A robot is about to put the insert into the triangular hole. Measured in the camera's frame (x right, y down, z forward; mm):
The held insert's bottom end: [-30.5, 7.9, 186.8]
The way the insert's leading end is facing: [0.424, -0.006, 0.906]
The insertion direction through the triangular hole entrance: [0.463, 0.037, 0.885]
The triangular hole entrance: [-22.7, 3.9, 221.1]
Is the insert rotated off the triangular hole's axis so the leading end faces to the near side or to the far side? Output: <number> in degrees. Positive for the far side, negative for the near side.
3

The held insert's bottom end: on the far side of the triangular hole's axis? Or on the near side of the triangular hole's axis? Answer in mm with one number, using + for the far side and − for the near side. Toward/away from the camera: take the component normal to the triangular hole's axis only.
-9.0

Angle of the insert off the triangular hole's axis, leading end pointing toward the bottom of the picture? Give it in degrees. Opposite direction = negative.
-2

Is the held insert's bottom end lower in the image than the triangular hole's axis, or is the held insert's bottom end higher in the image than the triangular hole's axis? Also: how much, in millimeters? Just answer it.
5.2 mm lower
